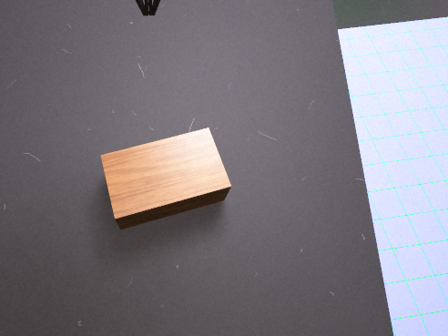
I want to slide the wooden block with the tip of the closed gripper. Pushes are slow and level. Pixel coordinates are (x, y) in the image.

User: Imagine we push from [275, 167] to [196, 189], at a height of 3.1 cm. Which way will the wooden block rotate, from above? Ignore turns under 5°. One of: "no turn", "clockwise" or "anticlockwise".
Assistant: clockwise
